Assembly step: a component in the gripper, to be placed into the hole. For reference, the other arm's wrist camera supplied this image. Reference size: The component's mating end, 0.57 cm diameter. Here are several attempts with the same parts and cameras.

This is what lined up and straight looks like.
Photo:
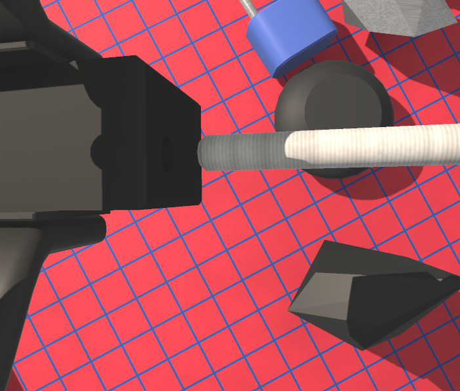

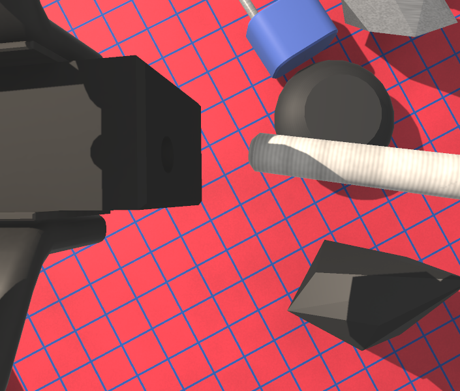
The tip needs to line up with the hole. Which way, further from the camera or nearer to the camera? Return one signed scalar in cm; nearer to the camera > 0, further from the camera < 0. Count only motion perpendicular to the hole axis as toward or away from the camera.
-0.27
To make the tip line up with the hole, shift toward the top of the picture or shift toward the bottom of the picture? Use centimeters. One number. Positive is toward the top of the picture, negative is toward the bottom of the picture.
0.00
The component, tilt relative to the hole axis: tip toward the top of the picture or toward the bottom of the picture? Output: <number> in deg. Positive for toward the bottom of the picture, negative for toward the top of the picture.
-9
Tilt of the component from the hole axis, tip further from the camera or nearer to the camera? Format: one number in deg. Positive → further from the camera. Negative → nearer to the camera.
5

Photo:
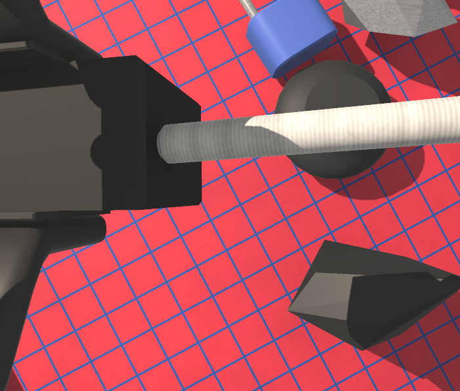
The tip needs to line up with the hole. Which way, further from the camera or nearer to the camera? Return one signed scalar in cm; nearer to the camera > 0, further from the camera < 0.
-0.55
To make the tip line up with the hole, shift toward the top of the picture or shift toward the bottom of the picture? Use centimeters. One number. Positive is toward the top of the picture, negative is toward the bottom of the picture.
-0.15
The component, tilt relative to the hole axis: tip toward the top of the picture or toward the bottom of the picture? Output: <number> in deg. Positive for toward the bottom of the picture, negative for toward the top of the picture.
2
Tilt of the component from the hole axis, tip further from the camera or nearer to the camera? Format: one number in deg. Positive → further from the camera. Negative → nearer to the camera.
2

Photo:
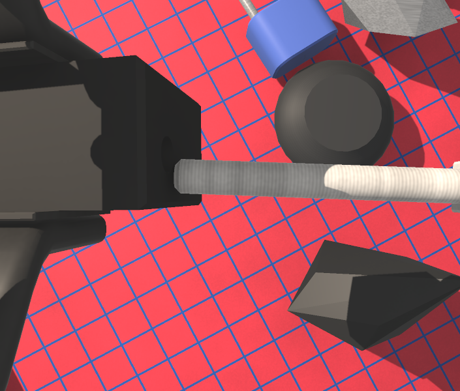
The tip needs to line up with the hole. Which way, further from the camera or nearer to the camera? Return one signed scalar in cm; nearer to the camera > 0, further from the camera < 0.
0.18
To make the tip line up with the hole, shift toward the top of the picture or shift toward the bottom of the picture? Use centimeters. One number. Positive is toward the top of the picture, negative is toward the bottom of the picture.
0.35
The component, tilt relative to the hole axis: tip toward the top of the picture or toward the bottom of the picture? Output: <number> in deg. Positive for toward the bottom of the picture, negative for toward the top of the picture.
-4
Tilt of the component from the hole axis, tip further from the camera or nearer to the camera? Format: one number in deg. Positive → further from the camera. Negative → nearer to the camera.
-11

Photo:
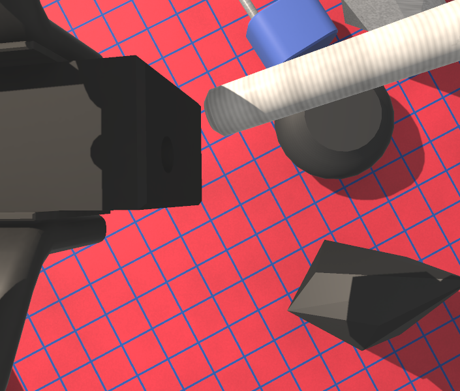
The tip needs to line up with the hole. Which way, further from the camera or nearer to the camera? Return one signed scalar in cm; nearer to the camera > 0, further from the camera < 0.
-1.57
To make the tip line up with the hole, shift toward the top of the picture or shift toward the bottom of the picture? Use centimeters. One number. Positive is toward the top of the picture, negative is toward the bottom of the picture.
-0.50
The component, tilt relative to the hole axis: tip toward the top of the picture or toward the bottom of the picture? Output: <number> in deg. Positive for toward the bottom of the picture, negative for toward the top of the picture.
15
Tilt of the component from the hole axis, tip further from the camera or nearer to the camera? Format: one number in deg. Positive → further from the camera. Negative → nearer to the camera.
4

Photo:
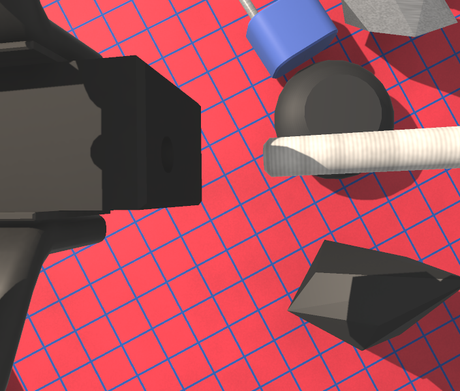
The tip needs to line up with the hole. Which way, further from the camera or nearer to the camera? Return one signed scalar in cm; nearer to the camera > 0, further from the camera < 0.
-0.28
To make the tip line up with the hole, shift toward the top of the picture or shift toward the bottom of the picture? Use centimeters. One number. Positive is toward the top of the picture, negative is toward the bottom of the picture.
0.10
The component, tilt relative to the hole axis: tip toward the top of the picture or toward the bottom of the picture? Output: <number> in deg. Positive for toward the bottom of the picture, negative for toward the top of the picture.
1
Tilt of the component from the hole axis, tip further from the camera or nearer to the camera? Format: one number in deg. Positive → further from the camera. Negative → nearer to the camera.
-3
